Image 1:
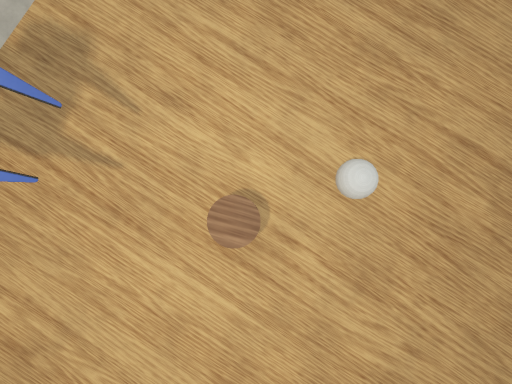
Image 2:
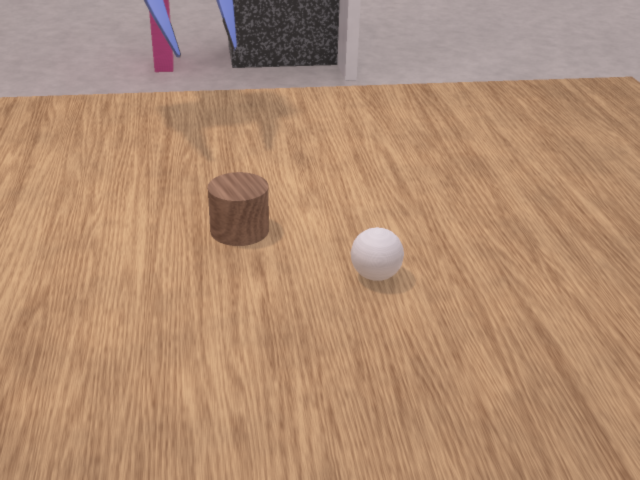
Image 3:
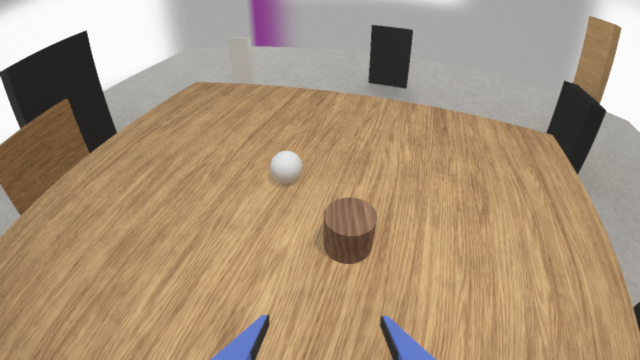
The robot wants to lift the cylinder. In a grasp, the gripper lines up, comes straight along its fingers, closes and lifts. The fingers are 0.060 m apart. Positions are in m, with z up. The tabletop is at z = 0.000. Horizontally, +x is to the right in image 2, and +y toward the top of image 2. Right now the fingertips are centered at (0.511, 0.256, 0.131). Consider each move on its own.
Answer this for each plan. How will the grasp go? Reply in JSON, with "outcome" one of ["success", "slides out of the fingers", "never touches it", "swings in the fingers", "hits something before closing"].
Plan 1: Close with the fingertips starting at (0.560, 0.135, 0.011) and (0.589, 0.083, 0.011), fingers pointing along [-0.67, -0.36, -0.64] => {"outcome": "slides out of the fingers"}
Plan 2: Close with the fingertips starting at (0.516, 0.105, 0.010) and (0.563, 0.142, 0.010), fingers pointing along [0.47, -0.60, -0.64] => {"outcome": "slides out of the fingers"}
